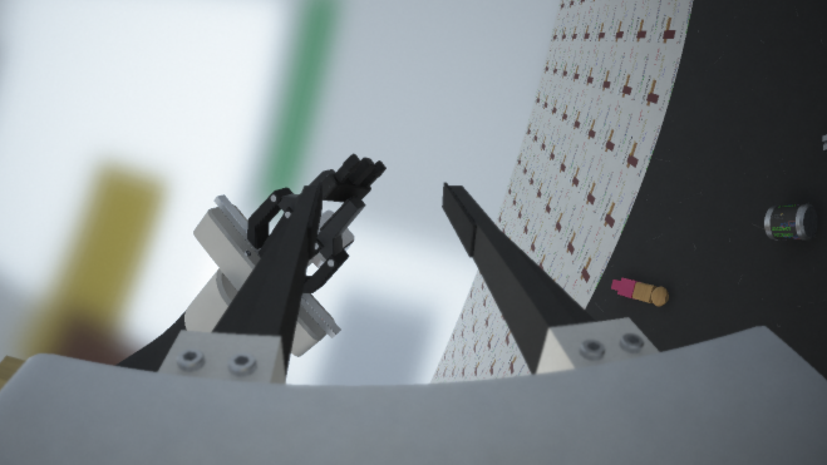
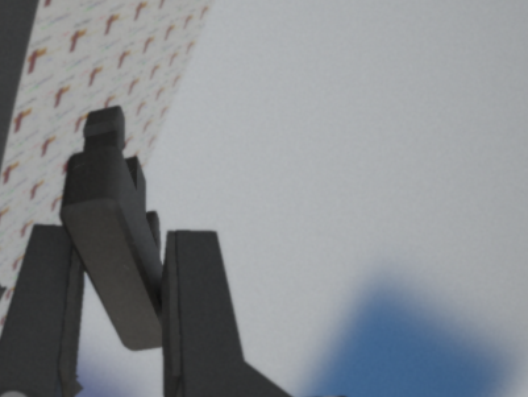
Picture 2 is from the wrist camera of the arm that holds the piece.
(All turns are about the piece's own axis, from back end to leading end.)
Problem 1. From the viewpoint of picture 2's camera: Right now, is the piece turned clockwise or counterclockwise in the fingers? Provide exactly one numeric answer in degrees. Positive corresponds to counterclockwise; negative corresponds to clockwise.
17.6
